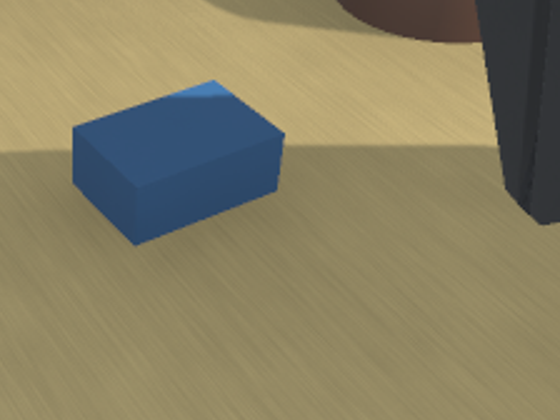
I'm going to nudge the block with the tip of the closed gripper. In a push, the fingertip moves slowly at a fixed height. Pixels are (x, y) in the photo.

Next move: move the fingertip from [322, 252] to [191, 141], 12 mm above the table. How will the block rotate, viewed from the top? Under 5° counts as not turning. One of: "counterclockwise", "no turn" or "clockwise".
counterclockwise
